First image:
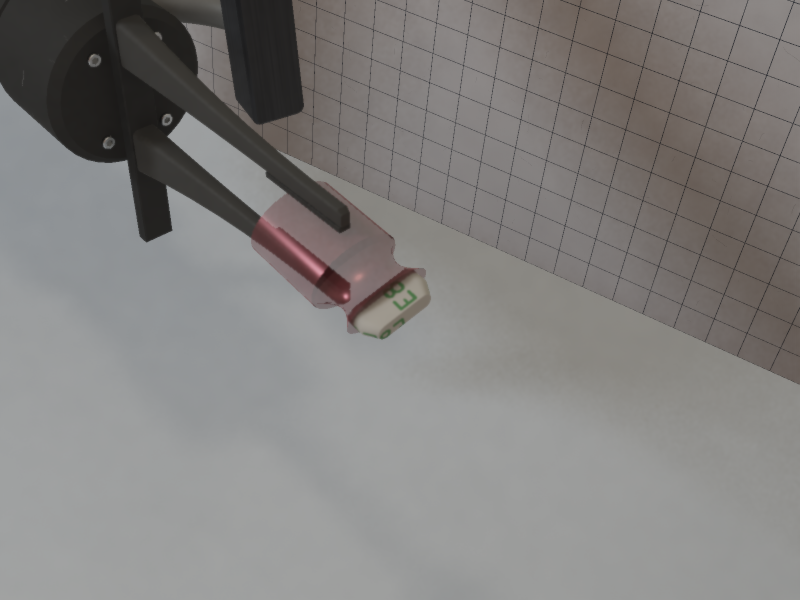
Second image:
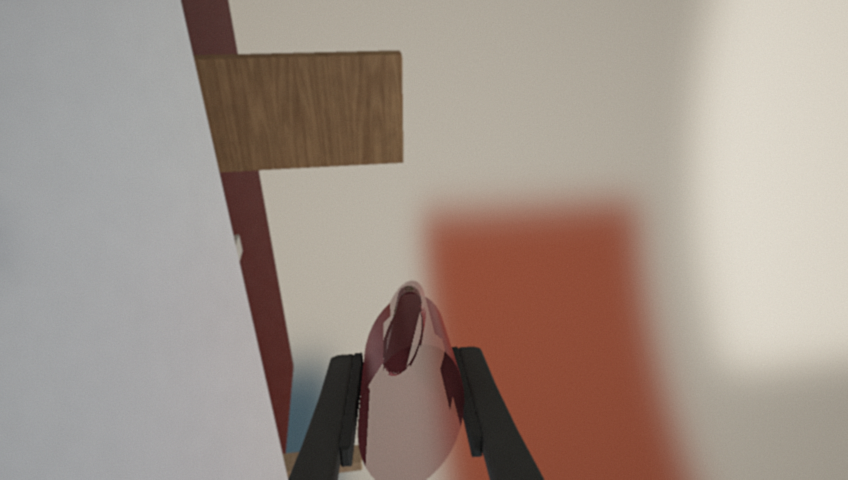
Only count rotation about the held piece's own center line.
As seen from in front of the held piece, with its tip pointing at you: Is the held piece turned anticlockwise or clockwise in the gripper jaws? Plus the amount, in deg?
16° anticlockwise
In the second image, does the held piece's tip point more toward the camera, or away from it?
Away
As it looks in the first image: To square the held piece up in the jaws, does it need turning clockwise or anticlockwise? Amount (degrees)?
16° clockwise
